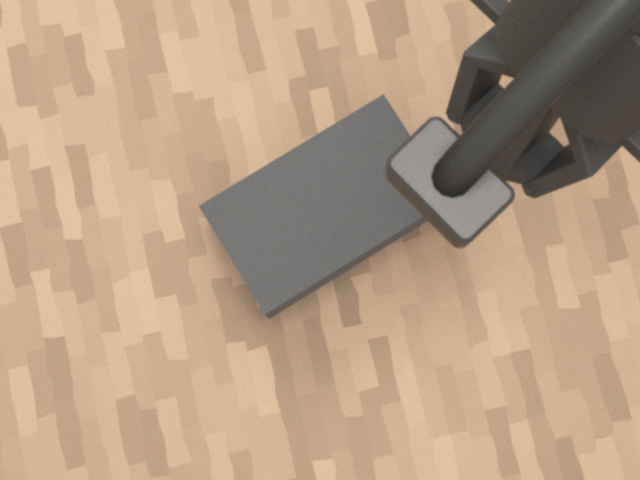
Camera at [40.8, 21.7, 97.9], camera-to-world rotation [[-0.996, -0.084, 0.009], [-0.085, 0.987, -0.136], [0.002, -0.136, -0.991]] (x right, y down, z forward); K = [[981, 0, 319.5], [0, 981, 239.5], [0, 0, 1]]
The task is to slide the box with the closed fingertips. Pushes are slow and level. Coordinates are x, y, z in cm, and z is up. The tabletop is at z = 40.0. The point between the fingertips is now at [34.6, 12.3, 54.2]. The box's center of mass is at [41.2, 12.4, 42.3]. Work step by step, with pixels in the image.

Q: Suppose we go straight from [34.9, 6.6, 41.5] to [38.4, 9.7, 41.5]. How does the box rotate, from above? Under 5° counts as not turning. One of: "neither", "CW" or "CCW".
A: Center of mass: [324, 209]
Path: [439, 124] to [377, 171]
The line of the push goes through the center of mass.
That leaves almost no lever to turn it.
Answer: neither
